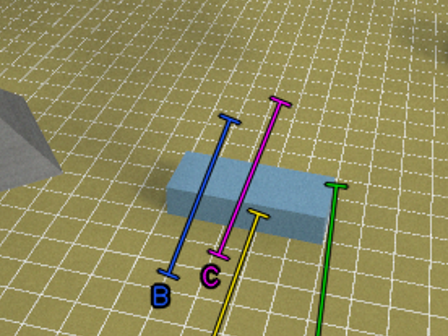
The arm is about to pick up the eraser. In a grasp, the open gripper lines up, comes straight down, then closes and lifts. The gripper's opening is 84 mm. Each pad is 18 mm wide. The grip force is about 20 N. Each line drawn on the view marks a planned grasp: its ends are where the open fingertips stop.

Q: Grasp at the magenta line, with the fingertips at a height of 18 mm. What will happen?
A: The fingers miss it, and close on air.
